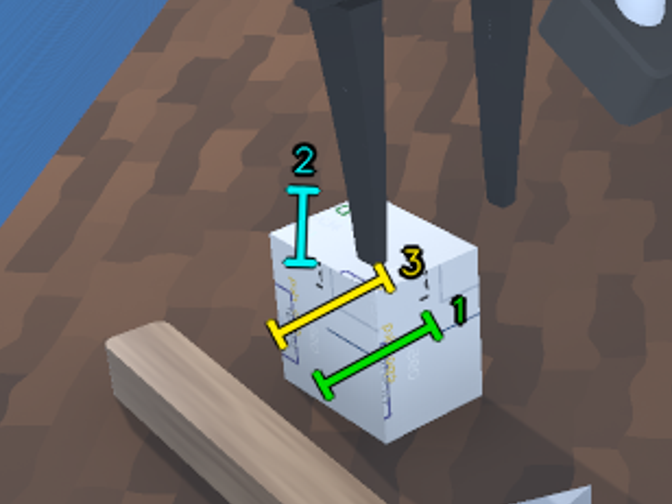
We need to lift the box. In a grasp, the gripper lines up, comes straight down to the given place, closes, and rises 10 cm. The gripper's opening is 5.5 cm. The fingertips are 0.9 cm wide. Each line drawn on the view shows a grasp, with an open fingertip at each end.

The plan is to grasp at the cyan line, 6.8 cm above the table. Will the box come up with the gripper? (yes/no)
no
